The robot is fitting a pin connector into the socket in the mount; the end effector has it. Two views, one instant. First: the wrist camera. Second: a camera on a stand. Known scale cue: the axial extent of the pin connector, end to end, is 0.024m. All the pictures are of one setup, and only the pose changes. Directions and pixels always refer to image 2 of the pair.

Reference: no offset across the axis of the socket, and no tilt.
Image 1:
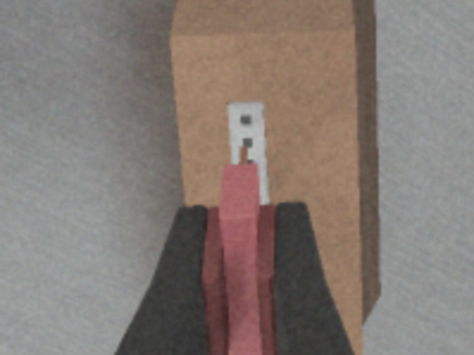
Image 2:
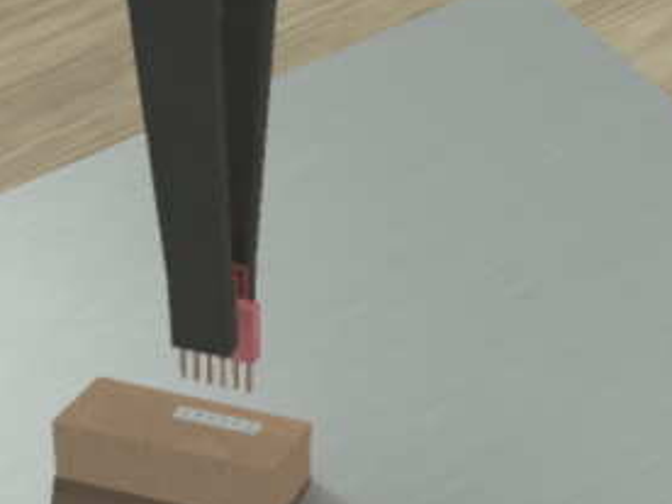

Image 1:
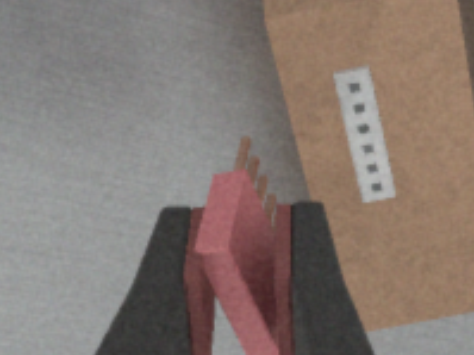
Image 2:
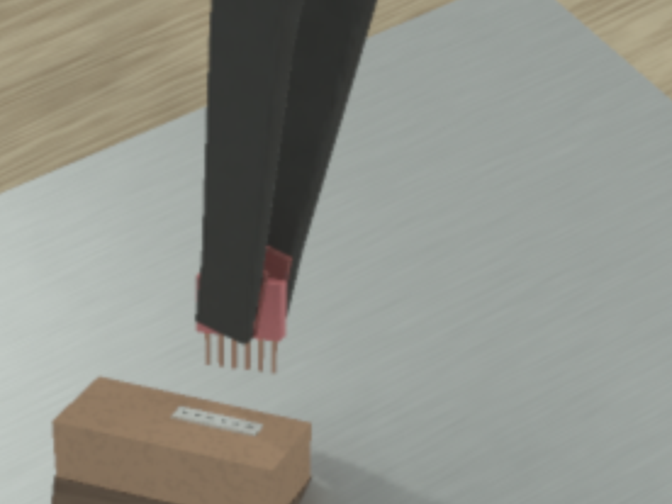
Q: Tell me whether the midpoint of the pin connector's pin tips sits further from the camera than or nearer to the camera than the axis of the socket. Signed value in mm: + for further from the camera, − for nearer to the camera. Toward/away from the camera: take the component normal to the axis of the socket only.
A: 13.0
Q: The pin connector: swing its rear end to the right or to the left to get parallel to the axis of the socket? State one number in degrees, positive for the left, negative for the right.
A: 1
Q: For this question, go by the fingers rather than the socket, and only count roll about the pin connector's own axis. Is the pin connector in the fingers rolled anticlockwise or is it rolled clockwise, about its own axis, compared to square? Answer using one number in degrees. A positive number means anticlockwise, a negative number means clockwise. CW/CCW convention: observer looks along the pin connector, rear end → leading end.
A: 16
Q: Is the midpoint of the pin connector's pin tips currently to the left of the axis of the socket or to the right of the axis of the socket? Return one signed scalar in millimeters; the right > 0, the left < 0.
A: 6.2
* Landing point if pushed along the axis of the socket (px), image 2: (241, 393)

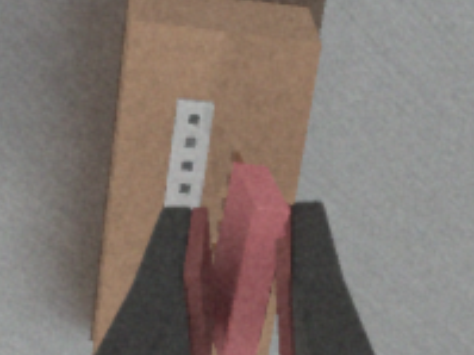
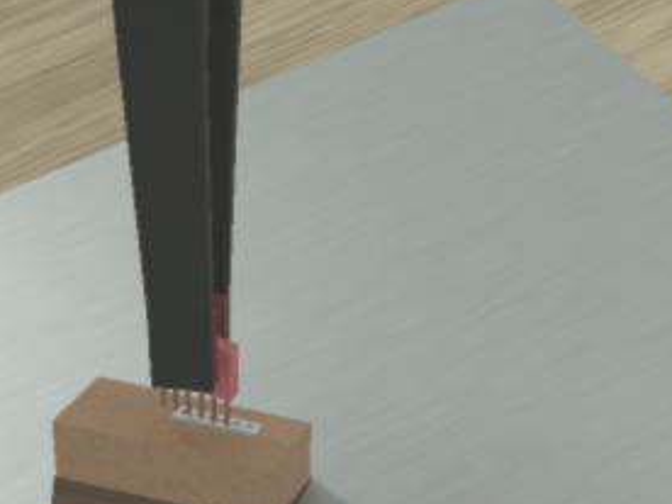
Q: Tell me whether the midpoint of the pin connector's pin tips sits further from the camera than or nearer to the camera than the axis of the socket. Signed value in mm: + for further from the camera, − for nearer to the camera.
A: -3.5
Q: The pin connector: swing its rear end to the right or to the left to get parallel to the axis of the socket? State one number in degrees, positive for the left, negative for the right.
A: 0
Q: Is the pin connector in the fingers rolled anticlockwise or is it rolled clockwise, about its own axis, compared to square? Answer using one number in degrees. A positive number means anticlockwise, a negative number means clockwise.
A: -15
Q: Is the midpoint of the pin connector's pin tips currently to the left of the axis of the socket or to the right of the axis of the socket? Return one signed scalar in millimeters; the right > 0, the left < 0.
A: -5.3
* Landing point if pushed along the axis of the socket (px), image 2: (195, 425)

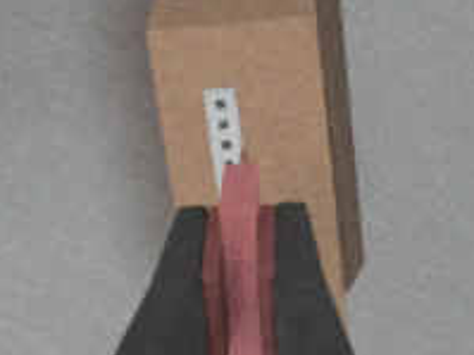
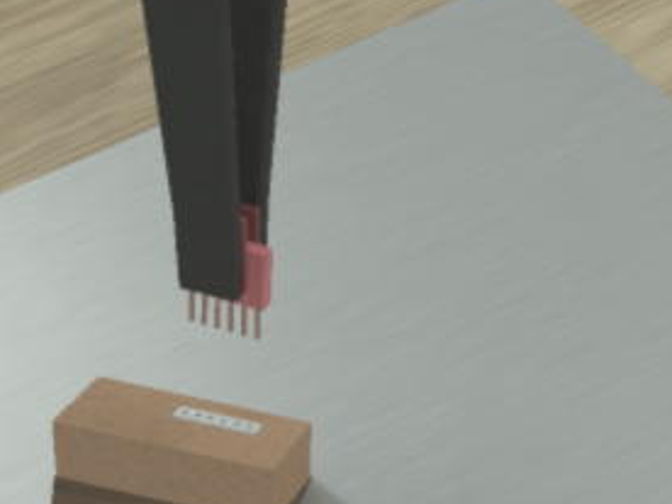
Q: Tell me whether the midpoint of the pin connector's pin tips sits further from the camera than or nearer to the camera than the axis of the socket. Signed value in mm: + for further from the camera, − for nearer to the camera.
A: -5.9
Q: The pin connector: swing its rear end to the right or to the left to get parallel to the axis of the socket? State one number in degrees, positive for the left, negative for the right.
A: 2
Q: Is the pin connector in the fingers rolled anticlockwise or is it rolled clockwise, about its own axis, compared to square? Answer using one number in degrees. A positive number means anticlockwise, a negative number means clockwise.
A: 0
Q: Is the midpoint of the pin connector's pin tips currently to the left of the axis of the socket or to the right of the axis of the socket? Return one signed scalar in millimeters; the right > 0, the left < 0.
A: 2.1
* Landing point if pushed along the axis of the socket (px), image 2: (225, 430)
